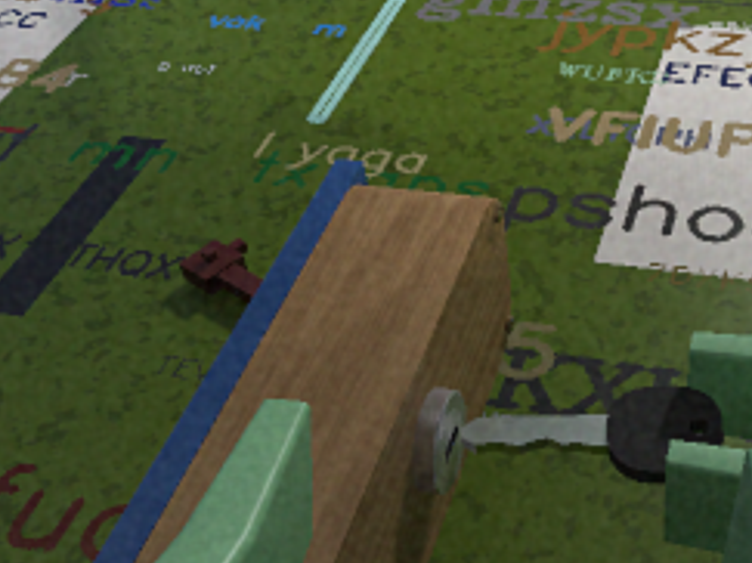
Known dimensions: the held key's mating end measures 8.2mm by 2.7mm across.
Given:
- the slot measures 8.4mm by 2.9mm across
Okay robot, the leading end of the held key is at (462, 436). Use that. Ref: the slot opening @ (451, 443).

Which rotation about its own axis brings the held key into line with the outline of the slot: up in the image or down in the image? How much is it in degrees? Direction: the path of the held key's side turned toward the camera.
Unclear from this view: probably between 23° up and 13° down. I'd look again from closer, or from another side.
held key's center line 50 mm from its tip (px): (714, 432)
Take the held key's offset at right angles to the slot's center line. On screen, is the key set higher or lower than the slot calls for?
higher
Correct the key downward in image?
Yes
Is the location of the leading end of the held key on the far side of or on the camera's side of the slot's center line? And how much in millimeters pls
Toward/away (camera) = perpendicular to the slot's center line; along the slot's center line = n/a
Can't tell exactly from this view: probably between 1.0 mm to the camera's side and 9.0 mm to the far side. I'd look again from closer, or from another side.
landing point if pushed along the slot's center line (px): (458, 436)
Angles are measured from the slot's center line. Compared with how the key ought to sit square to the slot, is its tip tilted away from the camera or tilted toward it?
Toward it
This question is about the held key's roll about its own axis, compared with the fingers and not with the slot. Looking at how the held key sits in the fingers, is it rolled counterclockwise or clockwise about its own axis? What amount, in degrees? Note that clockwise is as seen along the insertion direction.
Unclear from this view: somewhere between 4° clockwise and 32° counterclockwise. I'd look again from closer, or from another side.
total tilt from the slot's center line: 10°
